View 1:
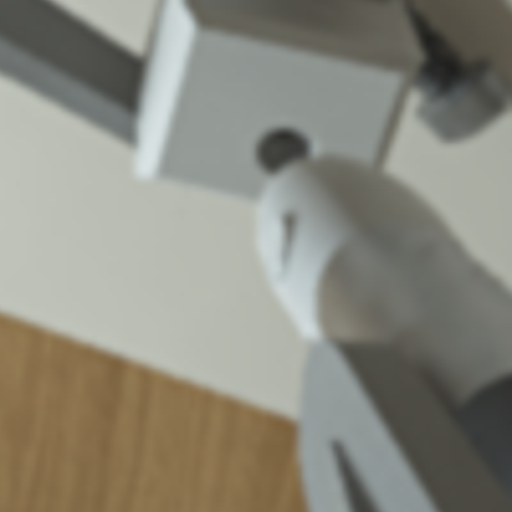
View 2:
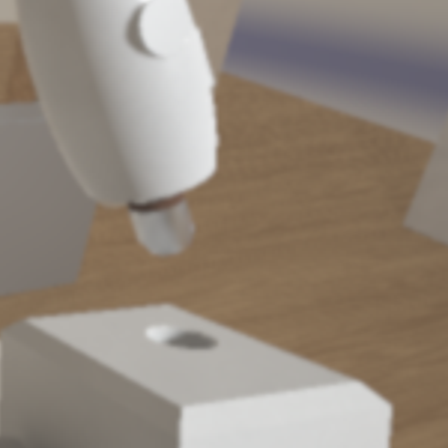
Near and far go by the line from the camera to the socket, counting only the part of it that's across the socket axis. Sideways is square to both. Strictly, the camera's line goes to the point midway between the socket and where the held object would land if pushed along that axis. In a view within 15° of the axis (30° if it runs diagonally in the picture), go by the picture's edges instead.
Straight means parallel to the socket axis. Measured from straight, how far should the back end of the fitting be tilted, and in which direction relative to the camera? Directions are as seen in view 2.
13°, away from the camera

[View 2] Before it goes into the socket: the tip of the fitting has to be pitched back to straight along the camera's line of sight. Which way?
Toward the lens

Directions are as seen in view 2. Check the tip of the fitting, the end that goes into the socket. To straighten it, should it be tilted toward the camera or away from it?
Toward the camera

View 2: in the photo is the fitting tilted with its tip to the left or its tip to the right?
right

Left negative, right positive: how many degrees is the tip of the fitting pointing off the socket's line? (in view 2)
17°

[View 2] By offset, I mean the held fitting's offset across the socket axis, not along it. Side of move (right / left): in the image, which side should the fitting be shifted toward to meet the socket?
Right

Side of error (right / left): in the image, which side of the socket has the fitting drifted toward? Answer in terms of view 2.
Left
